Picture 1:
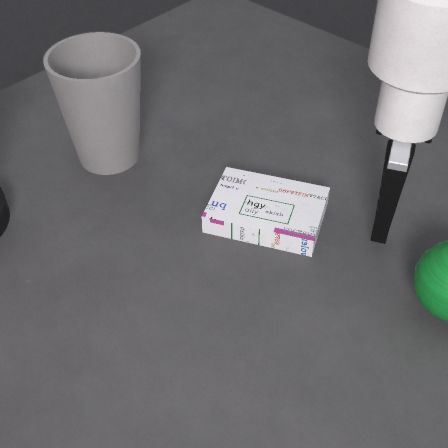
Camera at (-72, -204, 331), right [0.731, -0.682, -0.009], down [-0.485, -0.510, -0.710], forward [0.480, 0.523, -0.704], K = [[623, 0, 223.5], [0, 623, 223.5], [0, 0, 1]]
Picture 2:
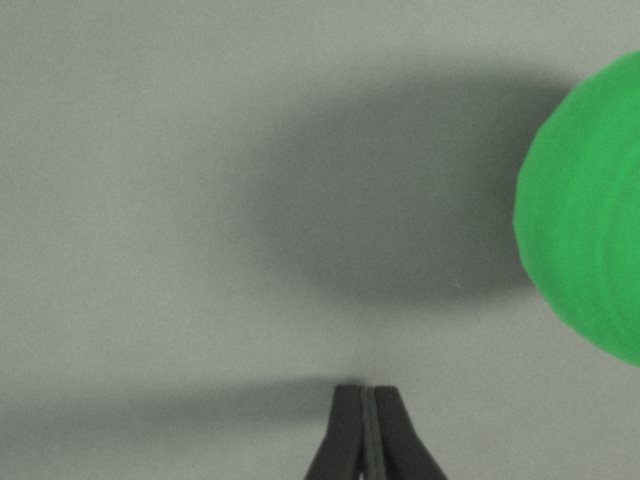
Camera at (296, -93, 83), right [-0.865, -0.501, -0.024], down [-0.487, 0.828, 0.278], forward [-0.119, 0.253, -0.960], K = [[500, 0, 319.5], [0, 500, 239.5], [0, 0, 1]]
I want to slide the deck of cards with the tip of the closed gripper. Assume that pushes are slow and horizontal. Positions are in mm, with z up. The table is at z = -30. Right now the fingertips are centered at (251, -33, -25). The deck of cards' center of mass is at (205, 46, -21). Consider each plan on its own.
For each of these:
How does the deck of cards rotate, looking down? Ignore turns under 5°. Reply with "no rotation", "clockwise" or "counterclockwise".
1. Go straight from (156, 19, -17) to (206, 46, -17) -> no rotation
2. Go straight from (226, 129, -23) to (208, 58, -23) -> counterclockwise
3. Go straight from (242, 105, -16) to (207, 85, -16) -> counterclockwise
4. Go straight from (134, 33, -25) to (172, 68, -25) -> clockwise
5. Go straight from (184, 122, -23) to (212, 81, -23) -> clockwise
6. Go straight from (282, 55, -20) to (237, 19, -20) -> clockwise
